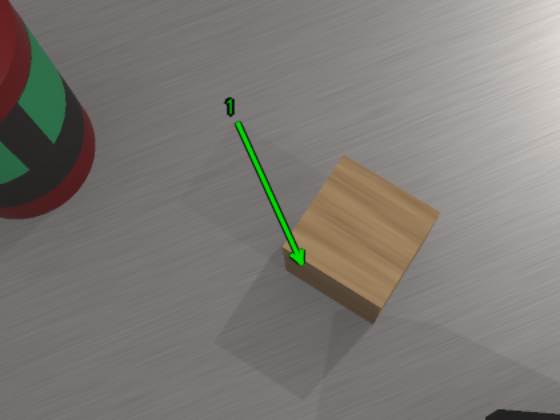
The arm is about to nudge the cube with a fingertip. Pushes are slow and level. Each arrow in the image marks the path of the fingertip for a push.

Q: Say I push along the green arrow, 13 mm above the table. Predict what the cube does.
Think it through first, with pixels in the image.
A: The push goes from (238, 123) to (301, 262).
In the image, it goes mostly down.
The center of mass is at (358, 243).
The push's line passes left of the center of mass.
Pushing down, left of the center of mass, turns it counterclockwise.
Answer: It slides, and turns counterclockwise by about 30° (seen from above).
